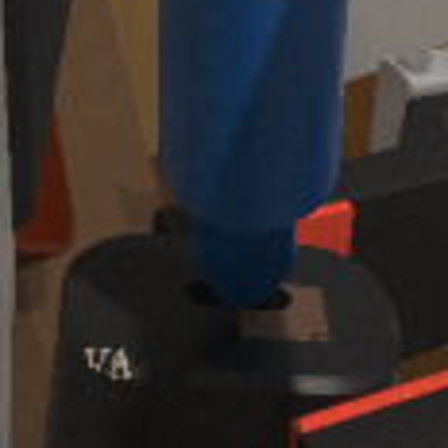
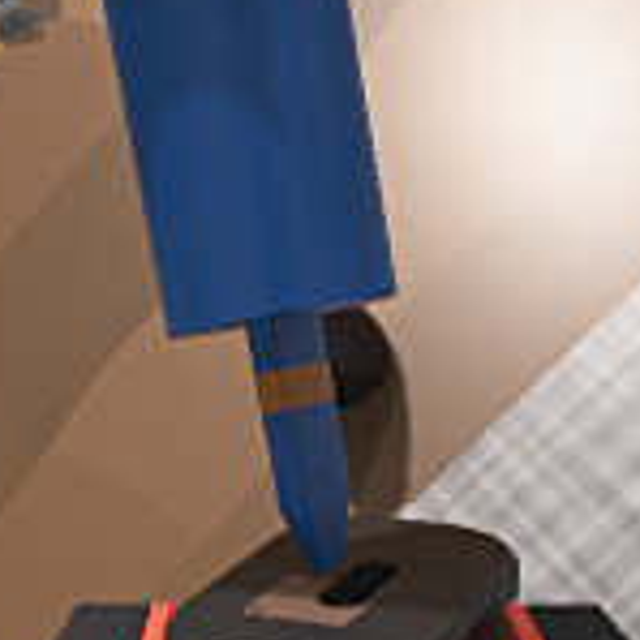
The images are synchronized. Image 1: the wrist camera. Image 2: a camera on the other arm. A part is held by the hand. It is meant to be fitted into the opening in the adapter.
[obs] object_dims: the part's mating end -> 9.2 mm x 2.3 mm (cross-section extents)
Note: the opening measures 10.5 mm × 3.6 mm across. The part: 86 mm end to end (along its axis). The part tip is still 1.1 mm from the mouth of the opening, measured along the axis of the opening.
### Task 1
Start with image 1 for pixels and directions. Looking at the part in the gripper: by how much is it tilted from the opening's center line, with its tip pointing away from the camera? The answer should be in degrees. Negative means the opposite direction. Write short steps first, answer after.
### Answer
If it were straight, the part would be seen about 54° from end-on
It's seen about 40° from end-on
Its back end leans 54 - 40 = 14° toward the camera, so its tip points away from the camera
Answer: 14

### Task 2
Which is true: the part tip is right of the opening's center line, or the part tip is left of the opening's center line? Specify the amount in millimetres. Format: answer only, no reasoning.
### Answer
0.6 mm right

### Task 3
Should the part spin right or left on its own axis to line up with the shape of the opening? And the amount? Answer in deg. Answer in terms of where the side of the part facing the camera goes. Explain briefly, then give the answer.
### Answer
Across its tip, its midline runs from (222, 301) to (266, 301)
Matched to the opening, that would run from (222, 302) to (266, 301)
So it's rolled about 2° left
Answer: 2° right

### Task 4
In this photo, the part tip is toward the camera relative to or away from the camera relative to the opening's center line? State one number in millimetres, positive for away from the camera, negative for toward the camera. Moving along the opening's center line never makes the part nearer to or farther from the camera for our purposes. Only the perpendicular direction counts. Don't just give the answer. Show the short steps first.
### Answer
Image 1: tip at (244, 301), opening at (238, 295)
Image 2: tip at (327, 566), opening at (359, 583)
Let g be the gap along the axis, d the offset away from image 1's camera, and s the offset to the right in image 1
s ≈ 0.6 mm
In image 1 it looks -0.4 mm out along the axis: 0.81 g + 0.59 d = -0.4
In image 2 it looks -2.3 mm across the axis (right is positive): 0.88 d - 0.48 s = -2.3
Solving: g = 1.2 mm, d = -2.3 mm
Answer: -2.3

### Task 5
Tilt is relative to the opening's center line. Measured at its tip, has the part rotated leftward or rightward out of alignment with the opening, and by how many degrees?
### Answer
Rightward, 4°
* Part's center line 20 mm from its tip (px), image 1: (249, 138)
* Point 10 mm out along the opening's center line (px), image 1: (251, 200)
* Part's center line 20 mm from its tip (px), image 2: (276, 285)
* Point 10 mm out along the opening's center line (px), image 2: (360, 447)
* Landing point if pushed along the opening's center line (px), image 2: (327, 580)
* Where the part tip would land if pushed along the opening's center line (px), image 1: (242, 312)
